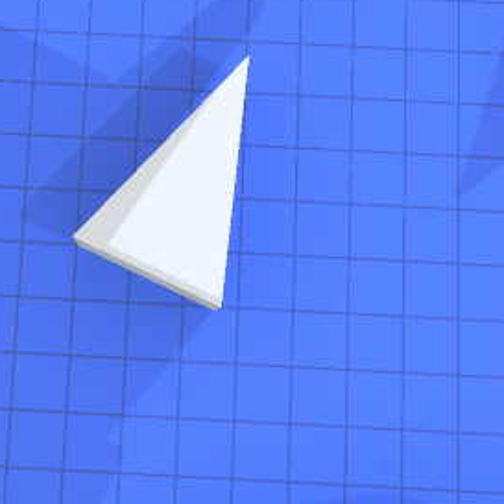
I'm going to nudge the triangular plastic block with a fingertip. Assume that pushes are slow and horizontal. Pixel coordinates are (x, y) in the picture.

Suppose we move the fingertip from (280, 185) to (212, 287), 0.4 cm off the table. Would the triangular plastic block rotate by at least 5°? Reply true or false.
true
